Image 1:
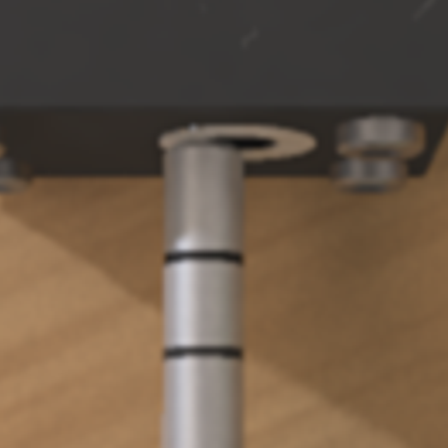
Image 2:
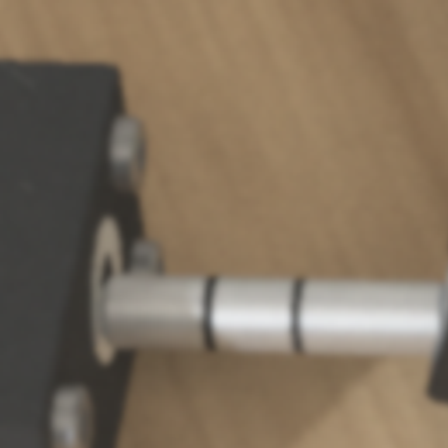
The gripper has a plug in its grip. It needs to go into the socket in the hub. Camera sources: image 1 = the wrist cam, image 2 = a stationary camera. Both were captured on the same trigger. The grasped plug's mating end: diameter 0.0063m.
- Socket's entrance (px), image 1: (237, 142)
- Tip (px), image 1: (203, 144)
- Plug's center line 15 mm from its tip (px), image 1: (203, 330)
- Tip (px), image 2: (103, 310)
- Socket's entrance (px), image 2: (106, 290)
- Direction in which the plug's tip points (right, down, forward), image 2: [-1.00, -0.03, 0.03]
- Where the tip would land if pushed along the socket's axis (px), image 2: (101, 310)
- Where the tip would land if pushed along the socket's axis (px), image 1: (203, 142)
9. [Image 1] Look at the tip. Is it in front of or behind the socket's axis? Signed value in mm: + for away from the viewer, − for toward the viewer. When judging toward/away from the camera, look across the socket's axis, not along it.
-0.3
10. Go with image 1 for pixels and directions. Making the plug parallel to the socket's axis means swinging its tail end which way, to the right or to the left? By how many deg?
0.2 deg left
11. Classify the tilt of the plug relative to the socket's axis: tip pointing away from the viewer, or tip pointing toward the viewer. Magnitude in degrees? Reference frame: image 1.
0.9 deg away
